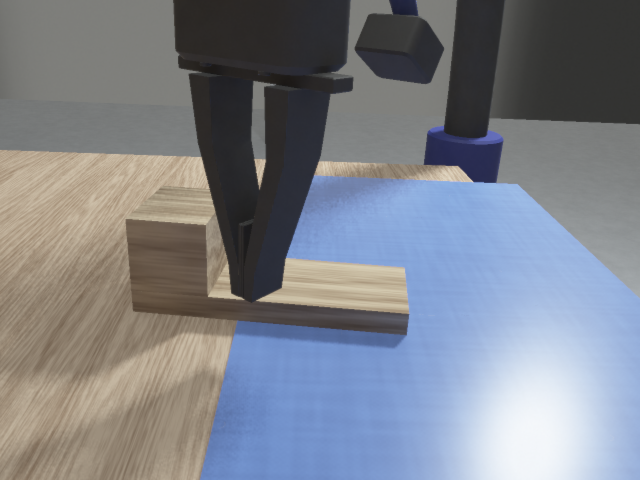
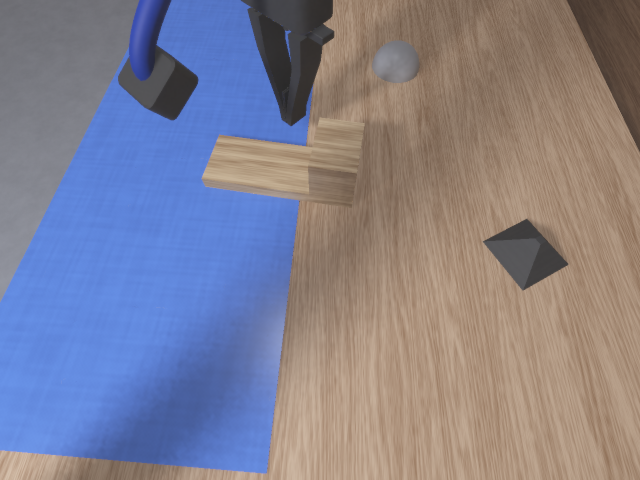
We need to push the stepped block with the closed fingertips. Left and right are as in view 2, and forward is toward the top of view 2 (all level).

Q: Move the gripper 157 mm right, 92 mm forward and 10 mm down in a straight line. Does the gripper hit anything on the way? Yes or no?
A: No
